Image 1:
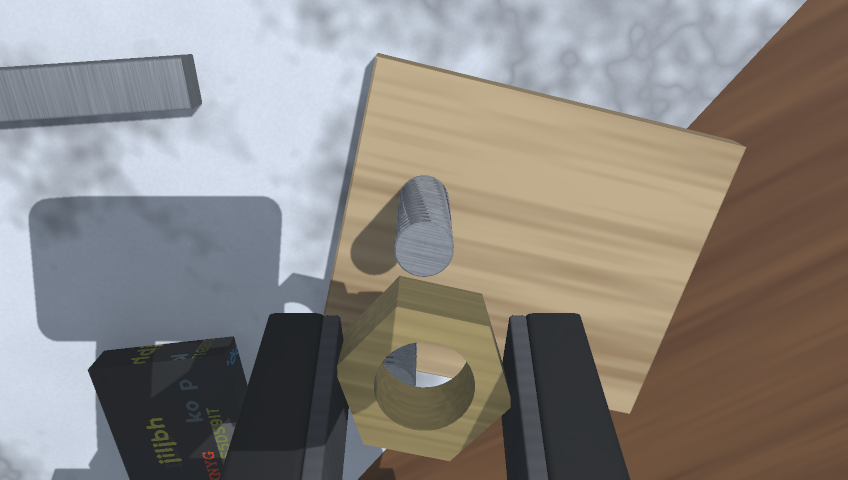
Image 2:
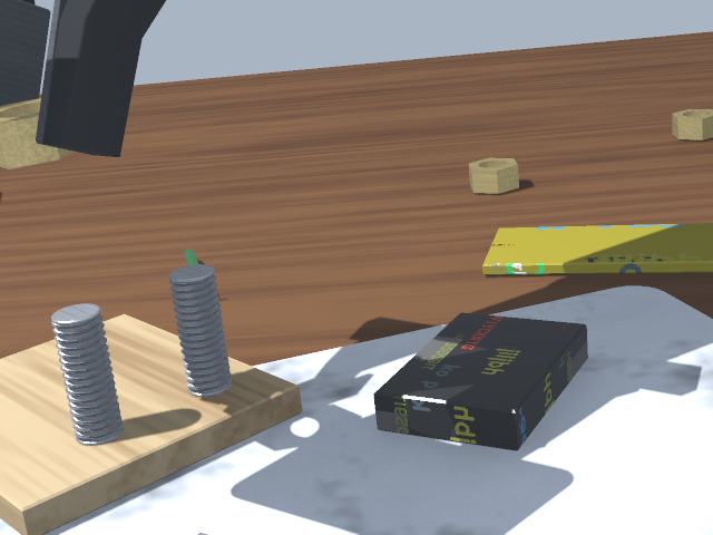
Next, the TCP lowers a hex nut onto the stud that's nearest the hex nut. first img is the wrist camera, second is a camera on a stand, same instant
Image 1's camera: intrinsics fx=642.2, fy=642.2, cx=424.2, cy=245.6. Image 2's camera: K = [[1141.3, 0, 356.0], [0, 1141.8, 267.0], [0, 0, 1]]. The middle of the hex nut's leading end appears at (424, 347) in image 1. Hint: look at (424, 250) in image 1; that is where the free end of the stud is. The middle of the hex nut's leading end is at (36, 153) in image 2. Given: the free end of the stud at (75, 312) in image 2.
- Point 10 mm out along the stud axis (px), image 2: (67, 272)
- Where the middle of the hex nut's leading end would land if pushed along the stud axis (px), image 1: (424, 241)
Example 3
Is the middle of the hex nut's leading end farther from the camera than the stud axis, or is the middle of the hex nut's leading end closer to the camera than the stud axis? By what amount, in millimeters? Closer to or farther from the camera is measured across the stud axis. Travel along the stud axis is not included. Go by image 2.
1 mm closer
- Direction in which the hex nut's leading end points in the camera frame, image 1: [0.00, -0.32, 0.95]
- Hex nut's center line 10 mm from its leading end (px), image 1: (424, 386)
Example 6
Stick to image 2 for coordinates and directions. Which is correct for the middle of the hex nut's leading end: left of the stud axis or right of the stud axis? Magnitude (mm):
2 mm left
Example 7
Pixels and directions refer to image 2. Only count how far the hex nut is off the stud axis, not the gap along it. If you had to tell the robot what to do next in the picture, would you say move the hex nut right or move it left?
I'd say move it right.
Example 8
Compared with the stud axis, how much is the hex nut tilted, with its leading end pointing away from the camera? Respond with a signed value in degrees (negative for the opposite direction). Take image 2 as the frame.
2
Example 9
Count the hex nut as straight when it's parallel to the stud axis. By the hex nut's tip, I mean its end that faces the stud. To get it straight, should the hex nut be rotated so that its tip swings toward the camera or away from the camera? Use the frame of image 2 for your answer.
Toward the camera
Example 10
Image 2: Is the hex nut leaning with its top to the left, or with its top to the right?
Top to the left
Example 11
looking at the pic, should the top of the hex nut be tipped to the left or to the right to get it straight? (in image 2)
right
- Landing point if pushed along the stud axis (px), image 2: (69, 315)
